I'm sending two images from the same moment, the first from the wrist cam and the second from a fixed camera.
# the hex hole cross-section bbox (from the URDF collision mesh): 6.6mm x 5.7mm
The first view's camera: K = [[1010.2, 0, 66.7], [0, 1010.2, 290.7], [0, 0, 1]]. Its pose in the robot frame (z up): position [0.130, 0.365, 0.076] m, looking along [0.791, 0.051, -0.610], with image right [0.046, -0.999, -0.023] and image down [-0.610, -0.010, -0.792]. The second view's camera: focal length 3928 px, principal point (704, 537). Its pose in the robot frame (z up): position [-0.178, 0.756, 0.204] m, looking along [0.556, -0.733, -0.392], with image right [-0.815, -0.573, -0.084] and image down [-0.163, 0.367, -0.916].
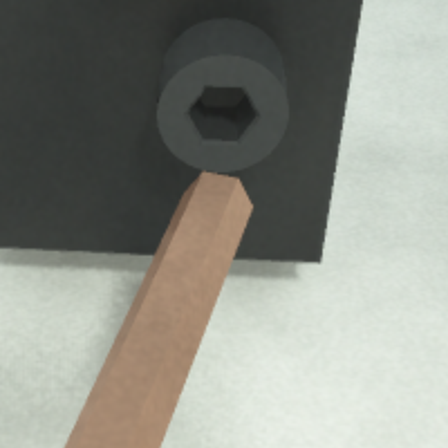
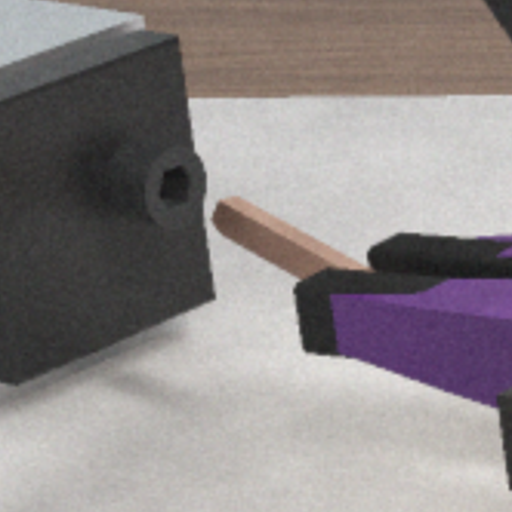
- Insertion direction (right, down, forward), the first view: [0.11, -0.61, 0.79]
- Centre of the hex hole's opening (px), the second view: (176, 187)
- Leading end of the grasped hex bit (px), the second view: (227, 214)
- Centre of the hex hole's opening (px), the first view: (222, 115)
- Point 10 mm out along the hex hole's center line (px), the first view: (223, 169)
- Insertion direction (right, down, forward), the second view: [-0.77, -0.19, 0.60]
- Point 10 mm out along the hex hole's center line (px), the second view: (223, 196)
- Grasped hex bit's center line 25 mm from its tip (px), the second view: (317, 264)
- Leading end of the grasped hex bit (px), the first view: (219, 197)
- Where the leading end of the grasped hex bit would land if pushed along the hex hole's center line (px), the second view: (178, 204)
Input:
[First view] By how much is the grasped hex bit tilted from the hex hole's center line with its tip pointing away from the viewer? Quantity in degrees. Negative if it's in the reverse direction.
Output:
-4
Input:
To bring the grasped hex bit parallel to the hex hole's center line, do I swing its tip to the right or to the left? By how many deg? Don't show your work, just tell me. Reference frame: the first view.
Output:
Left, 15°
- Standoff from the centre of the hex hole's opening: 10.5 mm
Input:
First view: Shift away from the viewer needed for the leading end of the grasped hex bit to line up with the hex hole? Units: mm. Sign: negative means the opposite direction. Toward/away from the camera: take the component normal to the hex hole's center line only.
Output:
-2.6
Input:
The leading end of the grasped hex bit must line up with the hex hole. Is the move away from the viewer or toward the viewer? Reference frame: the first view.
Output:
Toward
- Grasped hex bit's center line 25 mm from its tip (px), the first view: (134, 396)
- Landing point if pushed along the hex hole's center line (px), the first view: (218, 139)
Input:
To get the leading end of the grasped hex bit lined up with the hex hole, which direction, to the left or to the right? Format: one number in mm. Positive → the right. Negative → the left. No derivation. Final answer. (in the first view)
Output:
0.4
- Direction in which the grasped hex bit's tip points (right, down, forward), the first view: [0.35, -0.64, 0.68]
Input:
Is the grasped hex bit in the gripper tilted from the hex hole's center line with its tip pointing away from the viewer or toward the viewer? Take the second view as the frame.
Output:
Away
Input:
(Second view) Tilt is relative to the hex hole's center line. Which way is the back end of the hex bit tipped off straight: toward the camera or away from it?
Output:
The back end is tipped toward the camera.
